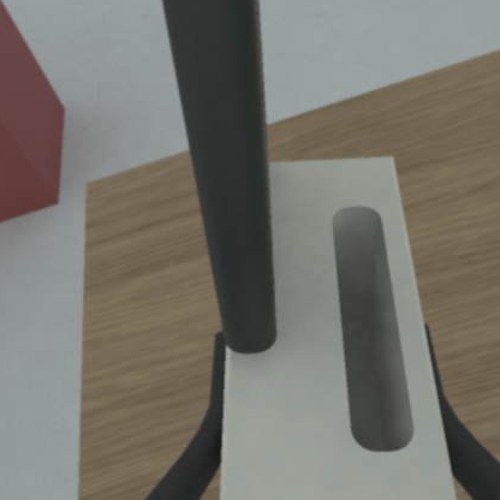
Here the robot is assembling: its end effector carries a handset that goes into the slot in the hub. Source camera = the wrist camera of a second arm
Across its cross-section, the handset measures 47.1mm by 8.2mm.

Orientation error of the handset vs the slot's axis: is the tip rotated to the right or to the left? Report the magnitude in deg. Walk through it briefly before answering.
Tip at (248, 238)
30 mm back along its center line: (232, 88)
If it were straight, that would be at (229, 86)
The difference has a component of 4.0 px to the right
At about 7.36 px/mm, that's 4.0 / 7.36 = 0.5 mm
Its back end leans asin(0.5 / 30) = 1° that way, so its tip points to the left
=> 1° left
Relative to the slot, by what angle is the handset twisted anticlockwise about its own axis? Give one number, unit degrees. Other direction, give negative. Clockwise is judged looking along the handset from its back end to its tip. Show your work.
Across its tip, its midline runs from (225, 240) to (272, 237)
Matched to the slot, that would run from (225, 239) to (272, 238)
So it's rolled about 1° anticlockwise
=> 1
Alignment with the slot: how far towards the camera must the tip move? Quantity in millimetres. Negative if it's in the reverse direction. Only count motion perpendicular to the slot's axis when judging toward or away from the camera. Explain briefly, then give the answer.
Tip at (248, 238), slot at (368, 312)
Gap along the axis ≈ 1.3 mm
Pushed straight in, it lands at (249, 244)
Its miss has a component of 71.4 px further from the camera
Scale that way ≈ 4.61 px/mm
Offset = 71.4 / 4.61 = 15.5 mm
=> 15.5
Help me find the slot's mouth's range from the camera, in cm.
10.4 cm
